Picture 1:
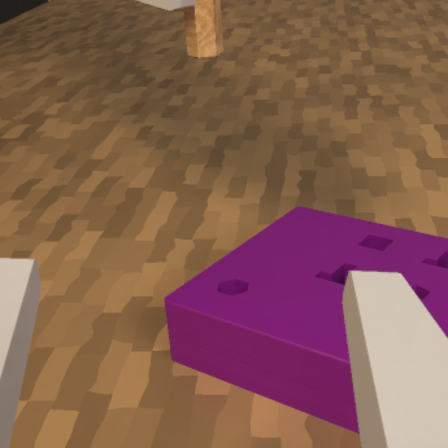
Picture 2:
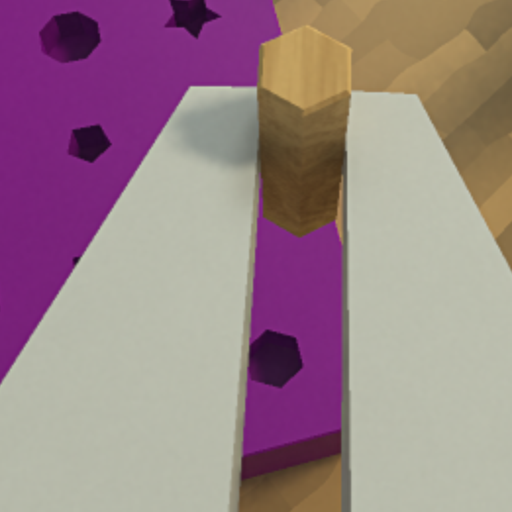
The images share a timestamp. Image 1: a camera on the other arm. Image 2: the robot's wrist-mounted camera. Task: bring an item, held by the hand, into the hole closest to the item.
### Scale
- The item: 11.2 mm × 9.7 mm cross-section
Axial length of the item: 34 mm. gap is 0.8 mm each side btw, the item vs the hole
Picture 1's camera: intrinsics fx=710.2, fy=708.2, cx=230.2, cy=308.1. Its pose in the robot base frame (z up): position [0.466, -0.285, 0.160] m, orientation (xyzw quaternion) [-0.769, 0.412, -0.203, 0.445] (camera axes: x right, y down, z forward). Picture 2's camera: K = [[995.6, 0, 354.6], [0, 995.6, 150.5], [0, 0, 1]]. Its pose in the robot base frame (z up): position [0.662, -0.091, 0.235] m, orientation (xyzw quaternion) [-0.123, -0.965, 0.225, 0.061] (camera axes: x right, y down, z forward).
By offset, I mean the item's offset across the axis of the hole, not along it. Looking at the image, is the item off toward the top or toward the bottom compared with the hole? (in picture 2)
It's off toward the bottom of the image.
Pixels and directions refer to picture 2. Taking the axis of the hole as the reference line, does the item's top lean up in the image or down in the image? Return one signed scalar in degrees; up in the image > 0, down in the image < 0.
0
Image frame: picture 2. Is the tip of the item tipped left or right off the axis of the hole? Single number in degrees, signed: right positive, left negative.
0
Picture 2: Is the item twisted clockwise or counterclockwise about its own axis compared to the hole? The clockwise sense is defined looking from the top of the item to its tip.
clockwise
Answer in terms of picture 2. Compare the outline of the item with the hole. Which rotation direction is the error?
Clockwise
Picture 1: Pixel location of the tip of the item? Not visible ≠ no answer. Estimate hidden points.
x=205, y=55
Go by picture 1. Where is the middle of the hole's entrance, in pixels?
x=233, y=287
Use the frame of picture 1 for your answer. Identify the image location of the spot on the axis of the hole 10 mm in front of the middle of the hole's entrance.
x=231, y=263
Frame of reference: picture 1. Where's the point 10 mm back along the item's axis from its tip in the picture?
x=203, y=20
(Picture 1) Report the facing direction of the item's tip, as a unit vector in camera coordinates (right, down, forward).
[0.06, 0.85, 0.52]
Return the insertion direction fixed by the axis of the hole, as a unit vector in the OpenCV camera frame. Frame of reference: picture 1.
[0.06, 0.85, 0.52]
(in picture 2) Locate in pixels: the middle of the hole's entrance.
x=273, y=358
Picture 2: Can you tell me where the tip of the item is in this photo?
x=300, y=200
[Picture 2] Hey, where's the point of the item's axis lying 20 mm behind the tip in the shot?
x=302, y=131
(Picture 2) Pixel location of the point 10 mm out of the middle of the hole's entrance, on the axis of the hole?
x=273, y=345
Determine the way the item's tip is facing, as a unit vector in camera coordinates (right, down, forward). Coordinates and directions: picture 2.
[-0.06, 0.45, 0.89]
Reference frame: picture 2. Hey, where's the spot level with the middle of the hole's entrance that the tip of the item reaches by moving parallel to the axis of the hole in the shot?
x=295, y=363
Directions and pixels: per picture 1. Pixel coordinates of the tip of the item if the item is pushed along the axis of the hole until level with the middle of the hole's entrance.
x=222, y=290
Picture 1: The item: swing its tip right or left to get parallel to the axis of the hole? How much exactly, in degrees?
0 degrees
